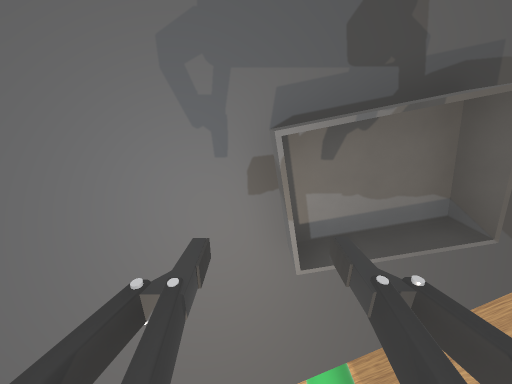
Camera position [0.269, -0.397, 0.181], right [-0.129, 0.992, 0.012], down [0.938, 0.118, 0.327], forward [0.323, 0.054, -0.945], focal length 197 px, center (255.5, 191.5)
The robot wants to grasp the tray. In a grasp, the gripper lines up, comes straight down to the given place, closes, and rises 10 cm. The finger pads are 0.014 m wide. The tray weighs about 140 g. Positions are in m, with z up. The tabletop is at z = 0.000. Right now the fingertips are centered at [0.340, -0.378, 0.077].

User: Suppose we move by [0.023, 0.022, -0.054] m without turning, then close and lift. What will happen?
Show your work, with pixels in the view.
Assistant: Open fingertips: [245, 236] and [325, 235]
Their height above the table: 0.022 m
Way in: clear.
The fingers overlap it by 0.022 m from their tips.
Width at the pads: 0.006 m
Once gripped, the pads press on it head-on.
Weight: about 140 g
Center of mass: [375, 181], 0.089 m horizontally from the middle of where it's gripped
The pads can hold that.
Answer: It's held firmly, and lifts cleanly.

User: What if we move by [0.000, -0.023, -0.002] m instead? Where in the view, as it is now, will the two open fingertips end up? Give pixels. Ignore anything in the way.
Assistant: [172, 242] and [292, 241]

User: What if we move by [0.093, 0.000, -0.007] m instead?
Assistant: [205, 341] and [298, 339]
